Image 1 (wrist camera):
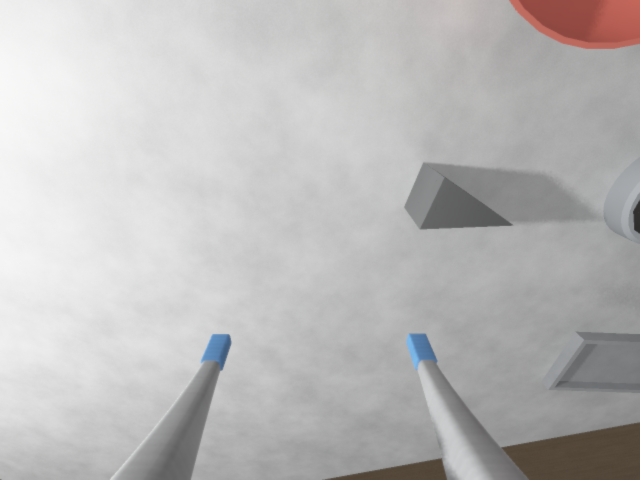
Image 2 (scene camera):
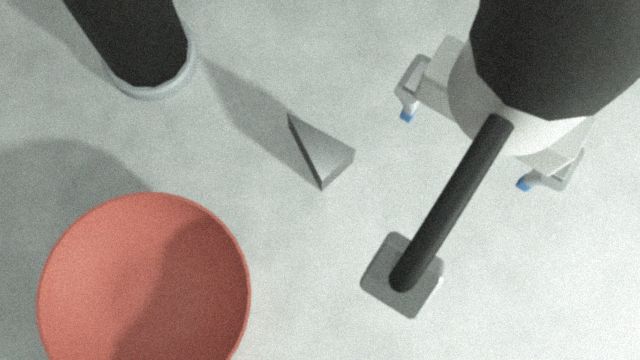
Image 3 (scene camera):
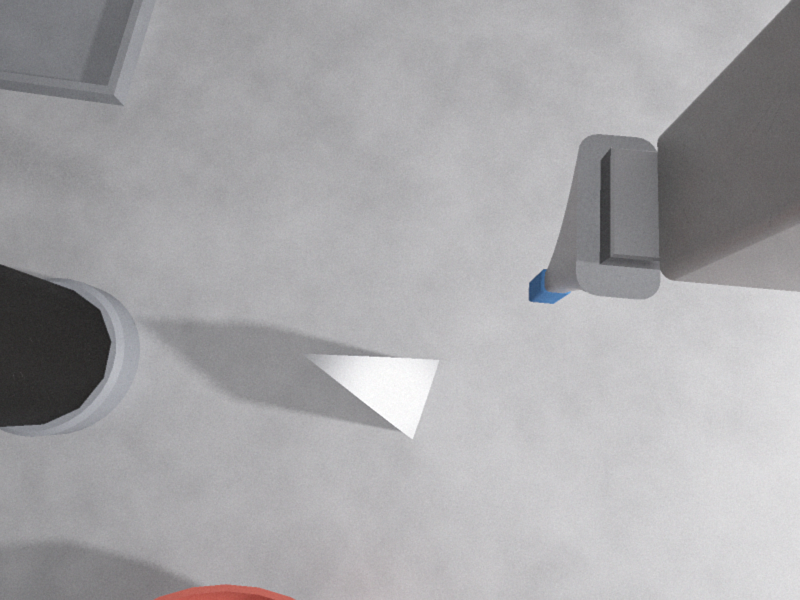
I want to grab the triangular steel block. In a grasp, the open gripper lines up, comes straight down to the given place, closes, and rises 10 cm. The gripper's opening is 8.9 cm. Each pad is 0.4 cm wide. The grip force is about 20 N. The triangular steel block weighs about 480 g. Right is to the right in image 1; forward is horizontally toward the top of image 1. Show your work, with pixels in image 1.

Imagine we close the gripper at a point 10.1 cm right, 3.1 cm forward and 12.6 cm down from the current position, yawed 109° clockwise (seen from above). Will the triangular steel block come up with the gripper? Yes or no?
Open fingertips: (413, 239) and (468, 143)
Their height above the table: 0.7 cm
Way in: clear.
The fingers overlap it by 3.8 cm from their tips.
Width at the pads: 2.9 cm
Once gripped, the pads press on it about 15° from head-on.
Weight: about 480 g
Center of mass: (447, 200), 0.1 cm horizontally from the middle of where it's gripped
The pads can hold that.
Answer: Yes
